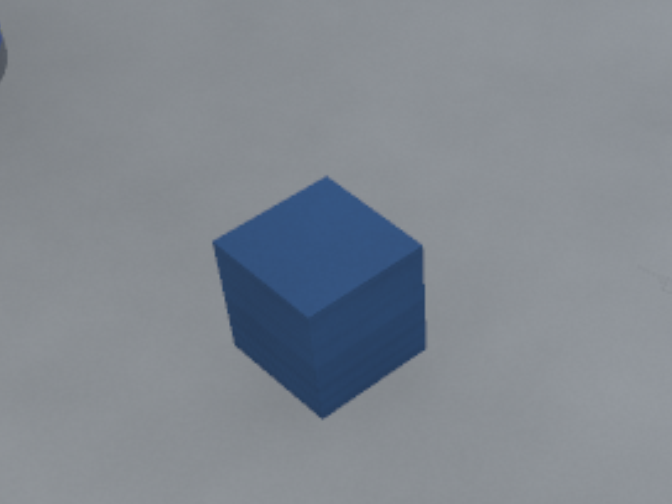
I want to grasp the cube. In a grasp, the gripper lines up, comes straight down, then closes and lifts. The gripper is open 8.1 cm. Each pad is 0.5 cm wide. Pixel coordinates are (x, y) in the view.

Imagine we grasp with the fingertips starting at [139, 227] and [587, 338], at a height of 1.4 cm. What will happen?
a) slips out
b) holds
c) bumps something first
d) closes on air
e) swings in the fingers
b
